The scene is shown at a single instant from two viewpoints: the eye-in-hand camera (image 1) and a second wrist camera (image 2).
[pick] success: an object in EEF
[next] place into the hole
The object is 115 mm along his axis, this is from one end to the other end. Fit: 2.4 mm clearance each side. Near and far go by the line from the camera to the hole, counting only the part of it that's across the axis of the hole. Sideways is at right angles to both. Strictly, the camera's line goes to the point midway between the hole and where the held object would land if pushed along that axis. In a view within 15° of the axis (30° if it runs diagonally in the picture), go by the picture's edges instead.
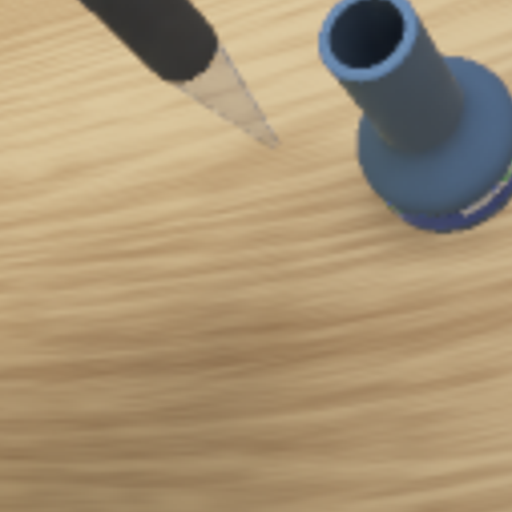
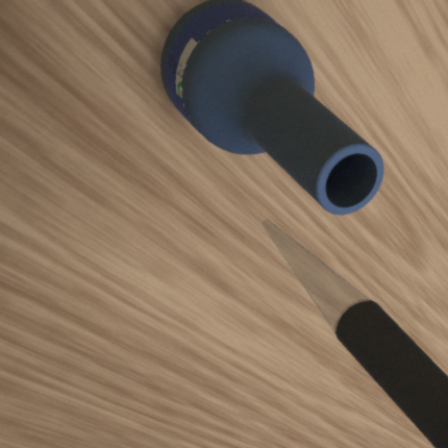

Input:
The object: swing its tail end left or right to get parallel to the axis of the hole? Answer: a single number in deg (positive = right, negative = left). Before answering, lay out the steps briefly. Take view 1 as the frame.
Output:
Tip at (274, 144)
50 mm back along its center line: (147, 11)
If it were straight, that would be at (137, 13)
The difference has a component of 8.9 px right
At about 7.14 px/mm, that's 8.9 / 7.14 = 1.2 mm
Its tail end leans asin(1.2 / 50) = 1° that way, so its tip points left
=> -1
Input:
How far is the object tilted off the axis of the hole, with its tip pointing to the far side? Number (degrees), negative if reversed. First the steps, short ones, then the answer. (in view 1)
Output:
If it were straight, the object would be seen about 32° from end-on
It's seen about 31° from end-on
Its tail end leans 32 - 31 = 1° to the near side, so its tip points to the far side
=> 1
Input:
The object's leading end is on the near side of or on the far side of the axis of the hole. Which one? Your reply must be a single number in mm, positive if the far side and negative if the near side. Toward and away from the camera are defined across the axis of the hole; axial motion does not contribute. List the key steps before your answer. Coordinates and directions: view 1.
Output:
View 1: tip at (274, 144), hole at (366, 32)
View 2: tip at (266, 223), hole at (351, 181)
Let g be the gap along the axis, d the offset away from view 1's camera, and s the offset to the right in view 1
s ≈ -26.0 mm
In view 1 it looks -7.0 mm out along the axis: 0.55 g + 0.83 d + 0.1 s = -7.0
In view 2 it looks -8.0 mm out along the axis: 0.7 g - 0.29 d + 0.65 s = -8.0
Solving: g = 8.3 mm, d = -10.8 mm
=> -10.8
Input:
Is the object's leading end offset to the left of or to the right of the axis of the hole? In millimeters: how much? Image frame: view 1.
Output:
Left, 26.0 mm
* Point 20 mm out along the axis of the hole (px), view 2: (396, 221)
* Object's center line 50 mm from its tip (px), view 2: (391, 358)
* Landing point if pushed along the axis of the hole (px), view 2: (249, 205)
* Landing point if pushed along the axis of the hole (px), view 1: (291, 160)
